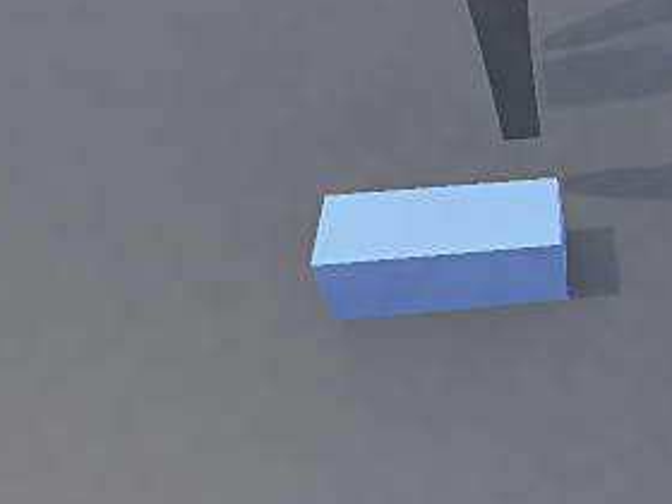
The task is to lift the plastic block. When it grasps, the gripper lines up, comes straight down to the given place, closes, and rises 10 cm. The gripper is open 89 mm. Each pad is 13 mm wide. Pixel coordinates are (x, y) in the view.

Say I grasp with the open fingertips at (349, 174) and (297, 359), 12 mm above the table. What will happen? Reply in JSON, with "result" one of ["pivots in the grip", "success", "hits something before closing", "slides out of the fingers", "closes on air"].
{"result": "success"}
